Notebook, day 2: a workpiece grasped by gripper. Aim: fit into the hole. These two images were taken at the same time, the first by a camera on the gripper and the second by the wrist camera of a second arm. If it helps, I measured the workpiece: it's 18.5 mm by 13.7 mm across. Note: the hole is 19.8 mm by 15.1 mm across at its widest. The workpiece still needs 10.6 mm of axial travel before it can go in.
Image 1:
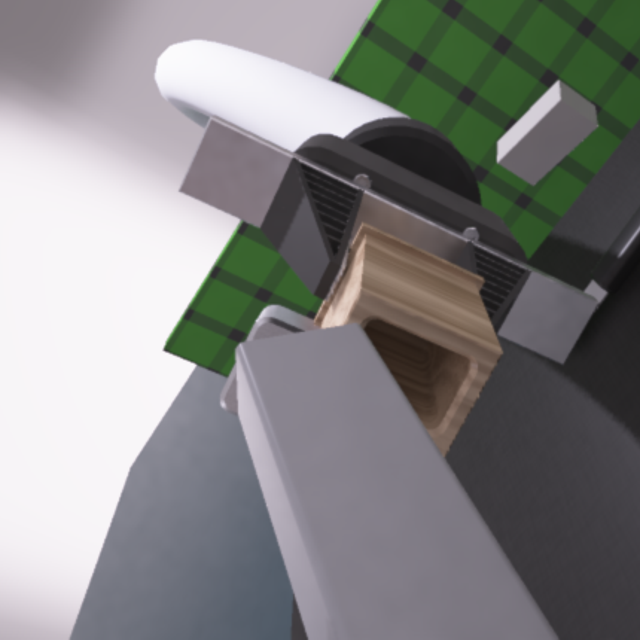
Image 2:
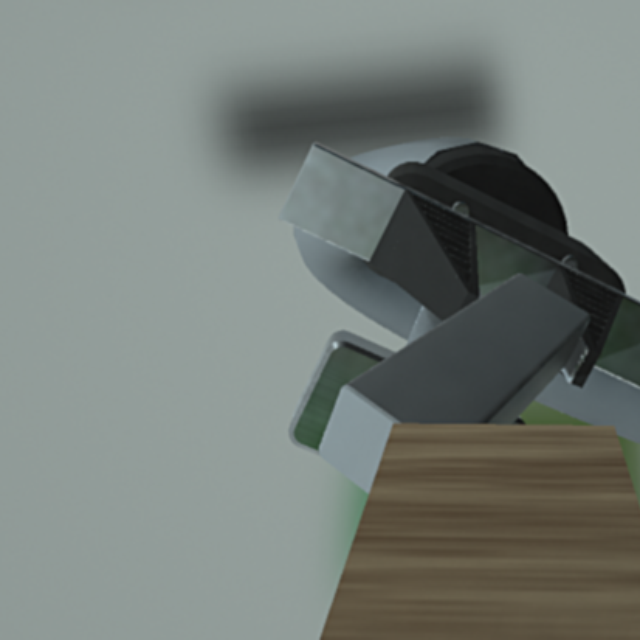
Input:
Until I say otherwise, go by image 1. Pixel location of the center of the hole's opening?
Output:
(404, 378)

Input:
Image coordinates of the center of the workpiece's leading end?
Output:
(300, 369)

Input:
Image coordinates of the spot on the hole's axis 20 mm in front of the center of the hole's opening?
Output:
(408, 441)

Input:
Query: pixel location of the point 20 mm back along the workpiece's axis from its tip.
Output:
(342, 459)

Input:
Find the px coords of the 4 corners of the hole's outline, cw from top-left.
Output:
(370, 317), (476, 363), (436, 435), (331, 393)

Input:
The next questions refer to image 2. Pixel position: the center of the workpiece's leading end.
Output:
(378, 457)

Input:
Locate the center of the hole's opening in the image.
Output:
(503, 505)

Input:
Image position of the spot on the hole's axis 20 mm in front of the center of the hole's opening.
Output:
(503, 430)

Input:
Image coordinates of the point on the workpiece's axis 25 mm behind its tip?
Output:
(462, 386)

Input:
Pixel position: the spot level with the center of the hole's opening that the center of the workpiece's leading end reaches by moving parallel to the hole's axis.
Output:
(363, 500)

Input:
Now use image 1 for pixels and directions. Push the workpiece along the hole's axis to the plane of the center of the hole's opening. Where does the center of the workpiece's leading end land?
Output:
(307, 341)

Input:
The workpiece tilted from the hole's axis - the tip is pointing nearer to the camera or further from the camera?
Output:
nearer

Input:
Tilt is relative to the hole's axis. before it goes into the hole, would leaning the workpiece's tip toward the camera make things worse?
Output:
yes

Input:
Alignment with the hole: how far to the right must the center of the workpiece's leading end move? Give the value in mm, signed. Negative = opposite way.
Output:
16.5

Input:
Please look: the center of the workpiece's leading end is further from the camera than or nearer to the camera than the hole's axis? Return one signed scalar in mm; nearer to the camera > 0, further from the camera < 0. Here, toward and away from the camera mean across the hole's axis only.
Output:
5.6

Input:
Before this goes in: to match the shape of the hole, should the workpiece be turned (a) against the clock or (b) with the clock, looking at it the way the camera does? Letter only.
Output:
b

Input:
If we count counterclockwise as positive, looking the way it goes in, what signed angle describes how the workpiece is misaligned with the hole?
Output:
24°

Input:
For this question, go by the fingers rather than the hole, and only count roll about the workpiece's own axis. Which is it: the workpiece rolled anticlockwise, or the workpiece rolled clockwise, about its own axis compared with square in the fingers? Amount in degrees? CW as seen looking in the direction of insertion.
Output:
clockwise, 7°

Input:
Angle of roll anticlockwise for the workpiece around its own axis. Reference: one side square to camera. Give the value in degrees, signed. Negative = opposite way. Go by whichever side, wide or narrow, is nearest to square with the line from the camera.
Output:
-20

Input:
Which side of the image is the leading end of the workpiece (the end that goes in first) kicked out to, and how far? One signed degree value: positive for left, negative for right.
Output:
22°

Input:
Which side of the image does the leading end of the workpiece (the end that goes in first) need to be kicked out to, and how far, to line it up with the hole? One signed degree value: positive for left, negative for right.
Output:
-22°
